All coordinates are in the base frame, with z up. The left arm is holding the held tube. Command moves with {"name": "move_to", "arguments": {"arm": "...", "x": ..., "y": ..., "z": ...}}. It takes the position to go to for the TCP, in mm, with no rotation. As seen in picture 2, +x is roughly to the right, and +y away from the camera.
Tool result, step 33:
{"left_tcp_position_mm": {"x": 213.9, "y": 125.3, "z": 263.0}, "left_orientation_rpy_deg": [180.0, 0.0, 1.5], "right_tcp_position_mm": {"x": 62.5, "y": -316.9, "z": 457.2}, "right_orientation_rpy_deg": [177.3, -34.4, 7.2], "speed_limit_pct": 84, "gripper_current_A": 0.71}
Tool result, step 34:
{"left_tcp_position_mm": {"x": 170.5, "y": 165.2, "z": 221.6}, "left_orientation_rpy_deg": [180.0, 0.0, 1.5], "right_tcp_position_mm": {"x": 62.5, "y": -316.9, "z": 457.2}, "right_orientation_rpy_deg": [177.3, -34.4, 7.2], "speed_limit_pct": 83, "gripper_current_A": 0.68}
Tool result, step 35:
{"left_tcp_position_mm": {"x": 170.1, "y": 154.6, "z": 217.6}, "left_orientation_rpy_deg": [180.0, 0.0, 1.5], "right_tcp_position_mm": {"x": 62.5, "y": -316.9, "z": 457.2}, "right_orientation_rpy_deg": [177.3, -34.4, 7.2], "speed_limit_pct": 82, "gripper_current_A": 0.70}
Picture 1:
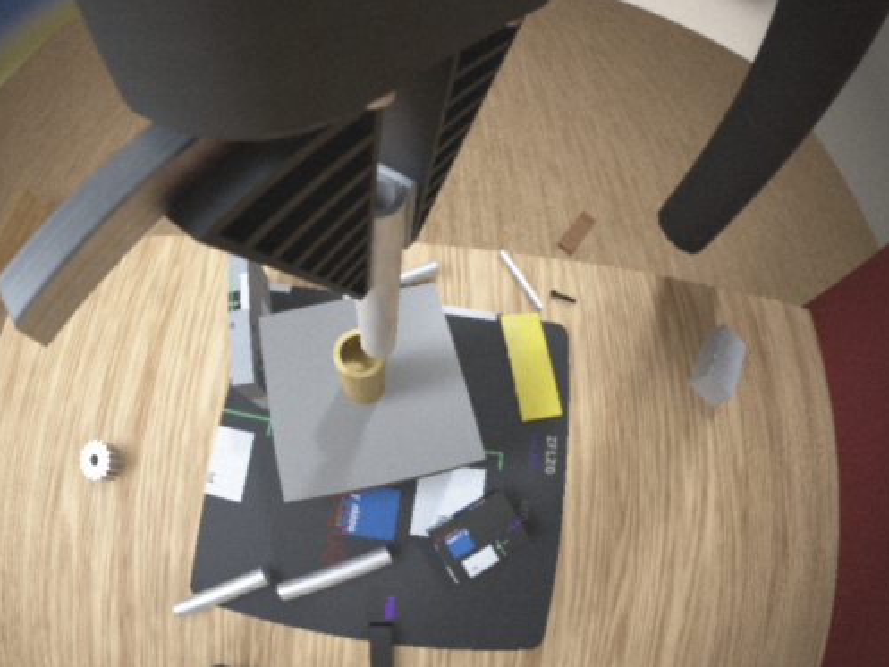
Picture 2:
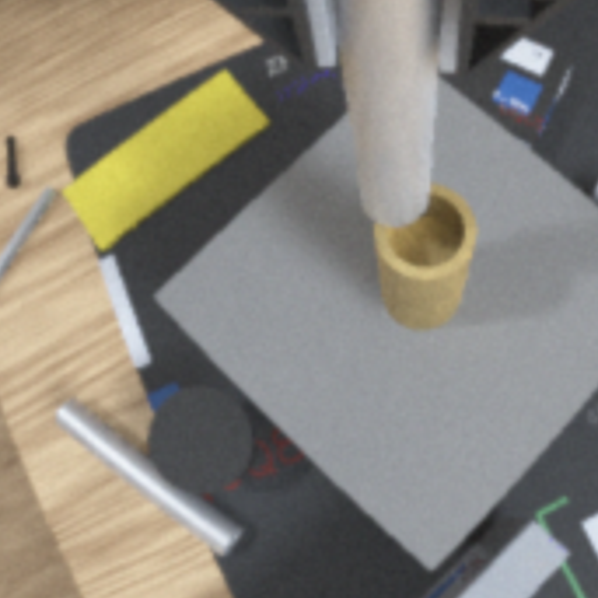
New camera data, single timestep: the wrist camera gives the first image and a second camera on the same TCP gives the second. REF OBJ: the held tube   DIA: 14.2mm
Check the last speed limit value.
82%
